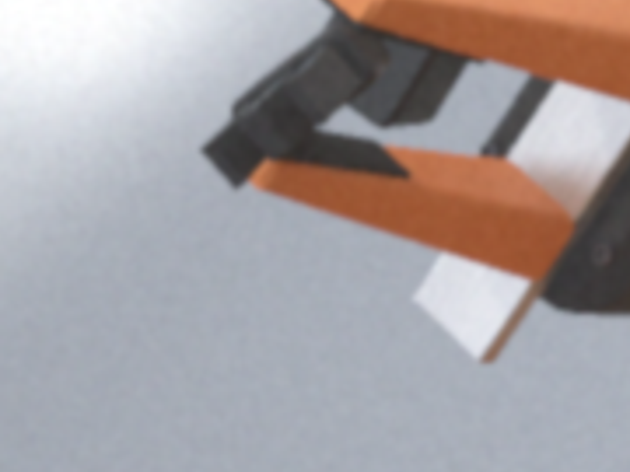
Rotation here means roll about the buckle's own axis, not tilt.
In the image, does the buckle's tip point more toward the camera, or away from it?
Toward
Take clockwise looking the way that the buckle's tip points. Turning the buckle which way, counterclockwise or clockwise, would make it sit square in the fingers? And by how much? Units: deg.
19° clockwise
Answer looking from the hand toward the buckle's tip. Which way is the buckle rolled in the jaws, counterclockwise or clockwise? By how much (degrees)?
19° counterclockwise
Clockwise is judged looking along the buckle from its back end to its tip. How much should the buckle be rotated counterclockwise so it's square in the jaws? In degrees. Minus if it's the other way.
-19
